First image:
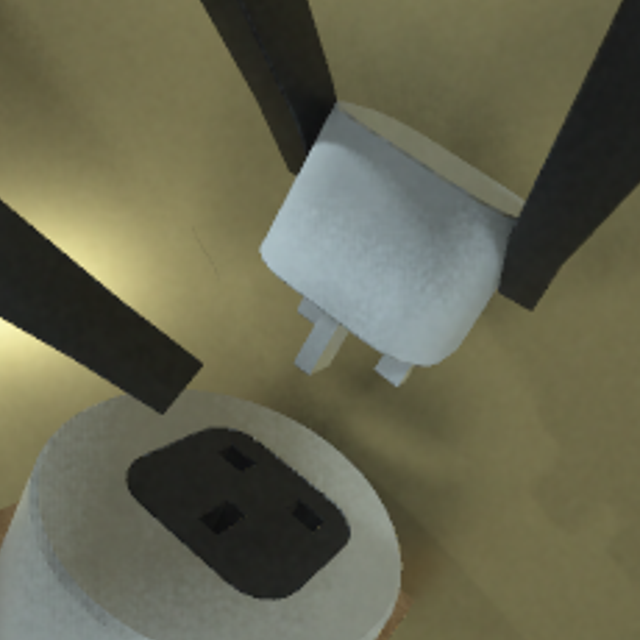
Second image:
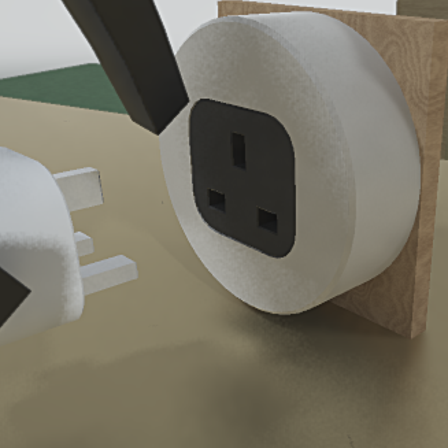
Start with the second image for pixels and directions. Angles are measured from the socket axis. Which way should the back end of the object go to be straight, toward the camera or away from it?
Toward the camera, by 2°.
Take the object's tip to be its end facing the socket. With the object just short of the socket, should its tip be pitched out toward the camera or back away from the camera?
Back away from the camera
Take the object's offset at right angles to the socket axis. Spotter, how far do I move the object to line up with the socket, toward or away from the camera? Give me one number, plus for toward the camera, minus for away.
+2 mm
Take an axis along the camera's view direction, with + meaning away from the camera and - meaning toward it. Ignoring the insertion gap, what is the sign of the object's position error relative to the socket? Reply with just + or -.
+
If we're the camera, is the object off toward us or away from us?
away from us
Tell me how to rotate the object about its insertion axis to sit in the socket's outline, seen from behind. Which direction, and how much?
Clockwise, 3 degrees
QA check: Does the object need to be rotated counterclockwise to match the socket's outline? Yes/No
No
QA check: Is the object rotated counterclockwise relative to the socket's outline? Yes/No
Yes
